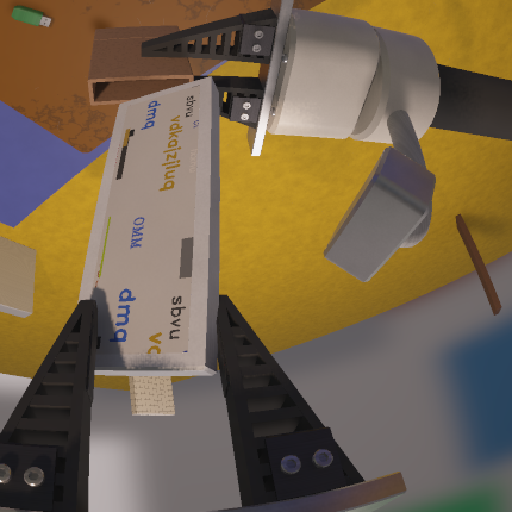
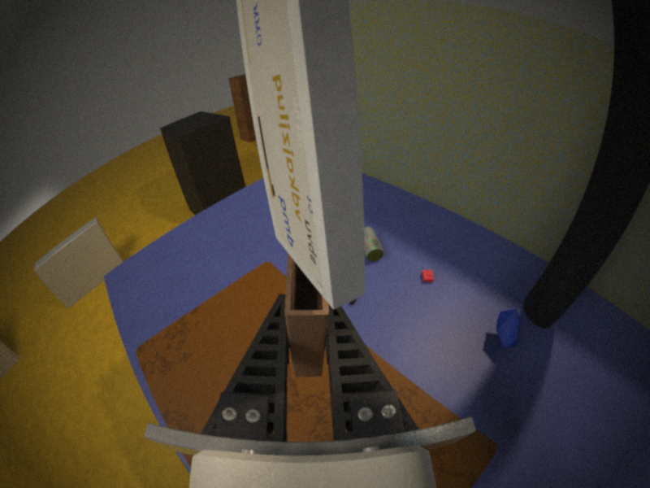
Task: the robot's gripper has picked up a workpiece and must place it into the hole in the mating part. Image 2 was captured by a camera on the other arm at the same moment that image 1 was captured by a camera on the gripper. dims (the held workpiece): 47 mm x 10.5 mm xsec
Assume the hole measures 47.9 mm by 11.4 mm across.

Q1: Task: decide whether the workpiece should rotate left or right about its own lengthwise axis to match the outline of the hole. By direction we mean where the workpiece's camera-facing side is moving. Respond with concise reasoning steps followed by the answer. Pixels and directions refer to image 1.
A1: Across its tip, its midline runs from [126, 109] to [213, 84]
Matched to the hole, that would run from [121, 94] to [215, 100]
So it's rolled about 26° left
=> Right
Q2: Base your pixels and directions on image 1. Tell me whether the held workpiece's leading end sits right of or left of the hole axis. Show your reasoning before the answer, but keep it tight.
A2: Tip at [168, 96], hole at [141, 89]
Gap along the axis ≈ 11.6 mm
Pushed straight in, it lands at [166, 84]
Its miss has a component of 25.4 px right
Scale that way ≈ 2.02 px/mm
Offset = 25.4 / 2.02 = 12.6 mm
=> Right
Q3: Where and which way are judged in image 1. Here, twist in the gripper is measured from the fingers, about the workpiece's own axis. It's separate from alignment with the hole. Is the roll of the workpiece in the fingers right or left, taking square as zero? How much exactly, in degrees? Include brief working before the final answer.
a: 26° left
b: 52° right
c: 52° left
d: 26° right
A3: Across its tip, its midline runs from [126, 109] to [213, 84]
Square in the fingers, that would run from [121, 94] to [215, 100]
So it's rolled about 26° left
=> a
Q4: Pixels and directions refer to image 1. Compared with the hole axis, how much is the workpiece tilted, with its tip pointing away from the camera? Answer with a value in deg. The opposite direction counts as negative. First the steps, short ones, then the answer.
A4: If it were straight, the workpiece would be seen about 33° from end-on
It's seen about 40° from end-on
Its back end leans 40 - 33 = 7° farther from the camera, so its tip points closer to the camera
=> -7
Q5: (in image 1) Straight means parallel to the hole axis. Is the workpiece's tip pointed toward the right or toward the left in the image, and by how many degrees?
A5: Toward the right, 10°
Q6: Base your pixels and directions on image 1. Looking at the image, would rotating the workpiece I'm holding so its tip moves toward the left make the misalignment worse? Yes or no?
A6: No
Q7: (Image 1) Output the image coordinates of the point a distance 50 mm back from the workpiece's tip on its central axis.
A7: [158, 179]
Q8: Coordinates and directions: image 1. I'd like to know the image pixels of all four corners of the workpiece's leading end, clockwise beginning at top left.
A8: [122, 103], [210, 77], [216, 91], [130, 115]
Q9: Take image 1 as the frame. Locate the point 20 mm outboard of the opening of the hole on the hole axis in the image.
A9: [142, 112]
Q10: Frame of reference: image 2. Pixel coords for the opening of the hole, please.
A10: [306, 261]
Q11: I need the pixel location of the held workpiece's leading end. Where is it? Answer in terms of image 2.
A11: [313, 263]
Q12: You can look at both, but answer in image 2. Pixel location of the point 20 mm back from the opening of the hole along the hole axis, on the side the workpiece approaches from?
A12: [306, 222]
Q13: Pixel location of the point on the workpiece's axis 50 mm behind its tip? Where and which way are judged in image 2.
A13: [291, 113]
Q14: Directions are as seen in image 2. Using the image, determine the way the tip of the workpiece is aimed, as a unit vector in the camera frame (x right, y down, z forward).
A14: [0.10, 0.83, 0.54]
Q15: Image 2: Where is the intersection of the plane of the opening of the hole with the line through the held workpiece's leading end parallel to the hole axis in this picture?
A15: [312, 284]
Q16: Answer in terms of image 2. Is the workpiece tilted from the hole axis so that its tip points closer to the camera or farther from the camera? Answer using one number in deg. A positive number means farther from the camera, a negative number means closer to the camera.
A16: -10
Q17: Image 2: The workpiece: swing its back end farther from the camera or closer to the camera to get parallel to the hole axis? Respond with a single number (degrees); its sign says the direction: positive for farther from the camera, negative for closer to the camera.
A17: -10
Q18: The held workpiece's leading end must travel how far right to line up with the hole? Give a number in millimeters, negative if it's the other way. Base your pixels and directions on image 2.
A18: -2.6
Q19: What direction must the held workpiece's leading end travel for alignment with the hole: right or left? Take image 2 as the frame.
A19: Left
